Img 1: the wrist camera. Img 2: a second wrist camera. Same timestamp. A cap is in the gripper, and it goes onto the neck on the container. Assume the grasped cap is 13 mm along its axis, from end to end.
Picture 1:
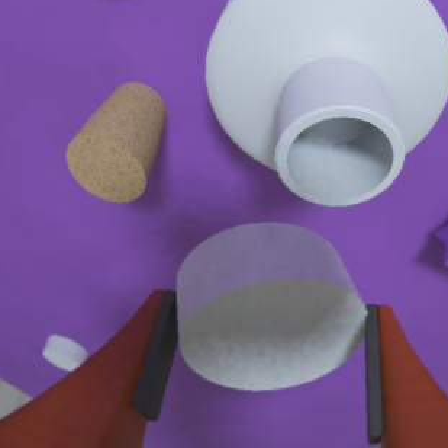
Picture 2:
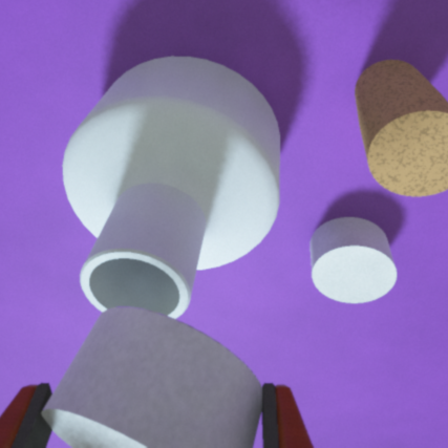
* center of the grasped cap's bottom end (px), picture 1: (261, 285)
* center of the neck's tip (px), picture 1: (340, 161)
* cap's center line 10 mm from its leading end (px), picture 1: (273, 329)
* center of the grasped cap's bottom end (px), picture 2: (178, 360)
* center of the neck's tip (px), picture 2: (134, 290)
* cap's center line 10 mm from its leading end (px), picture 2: (144, 441)
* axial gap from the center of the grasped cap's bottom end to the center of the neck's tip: 18.8 mm
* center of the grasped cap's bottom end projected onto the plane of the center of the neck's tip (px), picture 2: (200, 257)
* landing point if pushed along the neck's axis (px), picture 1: (266, 208)

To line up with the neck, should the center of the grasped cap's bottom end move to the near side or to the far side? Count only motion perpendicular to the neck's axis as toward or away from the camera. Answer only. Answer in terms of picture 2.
far side

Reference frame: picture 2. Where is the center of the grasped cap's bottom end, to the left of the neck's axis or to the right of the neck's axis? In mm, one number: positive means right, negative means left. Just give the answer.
10.9

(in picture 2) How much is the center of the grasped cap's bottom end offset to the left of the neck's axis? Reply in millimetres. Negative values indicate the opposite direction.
-10.9

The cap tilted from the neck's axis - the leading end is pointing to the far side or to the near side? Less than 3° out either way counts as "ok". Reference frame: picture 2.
near side

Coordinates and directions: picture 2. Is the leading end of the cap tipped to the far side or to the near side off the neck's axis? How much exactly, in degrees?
near side, 11°

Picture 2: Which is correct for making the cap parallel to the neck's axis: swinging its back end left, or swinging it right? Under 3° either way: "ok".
right

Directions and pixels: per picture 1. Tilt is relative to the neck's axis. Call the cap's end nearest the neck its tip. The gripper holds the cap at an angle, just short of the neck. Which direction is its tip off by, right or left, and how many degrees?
Left, 13 degrees
